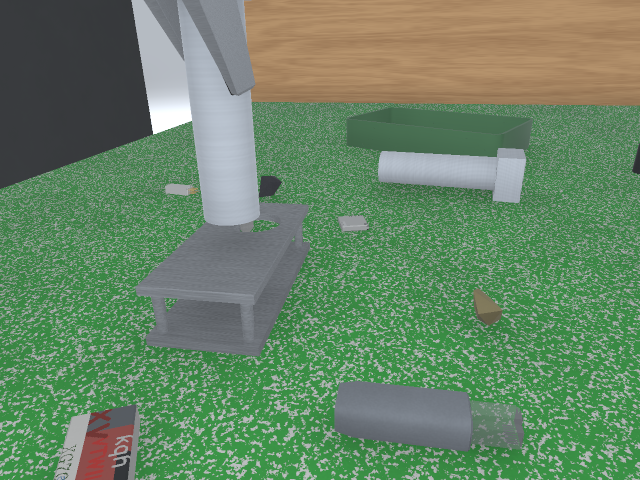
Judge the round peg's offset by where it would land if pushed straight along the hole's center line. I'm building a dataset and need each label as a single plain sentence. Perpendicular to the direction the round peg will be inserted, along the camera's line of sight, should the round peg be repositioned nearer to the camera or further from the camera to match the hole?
It should be repositioned further from the camera.

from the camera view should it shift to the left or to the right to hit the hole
to the right
